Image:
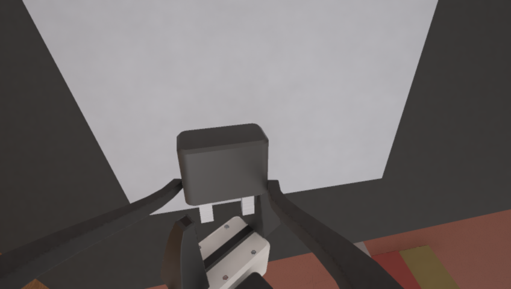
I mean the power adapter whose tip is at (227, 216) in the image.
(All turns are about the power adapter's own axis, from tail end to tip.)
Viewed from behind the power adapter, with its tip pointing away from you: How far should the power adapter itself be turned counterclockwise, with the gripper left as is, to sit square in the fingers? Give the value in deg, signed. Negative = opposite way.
-15.8
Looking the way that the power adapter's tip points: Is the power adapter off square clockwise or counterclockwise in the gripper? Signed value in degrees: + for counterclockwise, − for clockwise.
15.8
